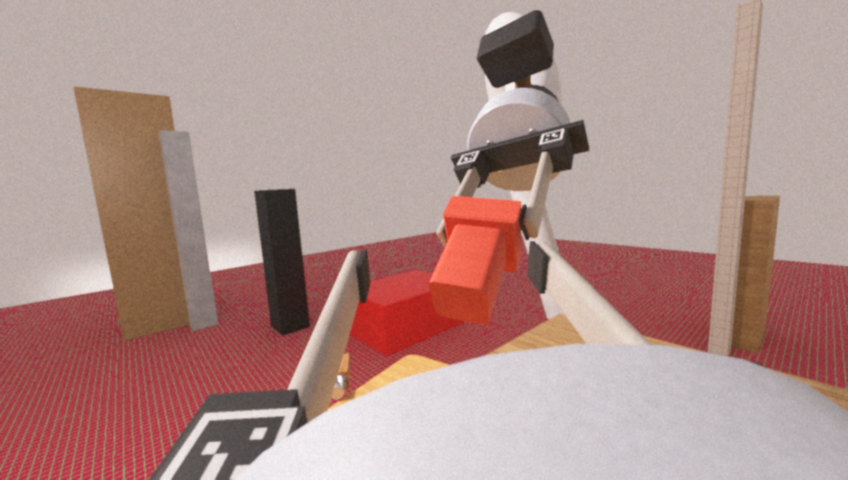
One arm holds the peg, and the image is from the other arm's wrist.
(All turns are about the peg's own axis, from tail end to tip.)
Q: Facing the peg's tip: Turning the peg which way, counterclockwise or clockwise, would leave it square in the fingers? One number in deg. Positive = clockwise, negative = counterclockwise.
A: -17
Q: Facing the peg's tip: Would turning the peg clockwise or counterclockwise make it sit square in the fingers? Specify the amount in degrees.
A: counterclockwise, 17°
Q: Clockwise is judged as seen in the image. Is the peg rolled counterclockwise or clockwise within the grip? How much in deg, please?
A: clockwise, 17°
